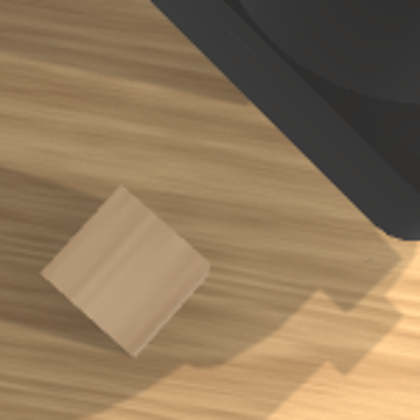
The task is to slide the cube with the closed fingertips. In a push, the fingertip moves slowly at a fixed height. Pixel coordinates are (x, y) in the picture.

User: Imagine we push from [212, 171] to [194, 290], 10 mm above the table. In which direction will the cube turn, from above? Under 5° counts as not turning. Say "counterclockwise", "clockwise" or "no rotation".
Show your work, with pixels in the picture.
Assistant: In the picture, it goes mostly down.
The center of mass is at [128, 275].
The push's line passes right of the center of mass.
Pushing down, right of the center of mass, turns it clockwise.
Answer: clockwise
